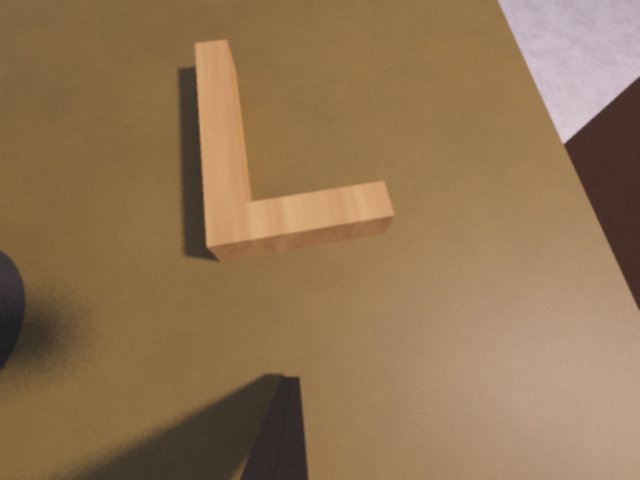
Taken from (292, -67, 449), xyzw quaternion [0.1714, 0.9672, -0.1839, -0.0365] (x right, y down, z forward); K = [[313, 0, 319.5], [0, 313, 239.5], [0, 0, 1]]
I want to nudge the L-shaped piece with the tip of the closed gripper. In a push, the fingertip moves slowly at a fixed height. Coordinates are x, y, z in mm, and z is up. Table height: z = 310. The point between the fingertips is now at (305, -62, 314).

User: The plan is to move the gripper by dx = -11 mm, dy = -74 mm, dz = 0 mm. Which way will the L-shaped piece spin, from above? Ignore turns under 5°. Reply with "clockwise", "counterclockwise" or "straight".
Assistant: straight

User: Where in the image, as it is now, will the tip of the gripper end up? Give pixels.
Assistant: (264, 216)
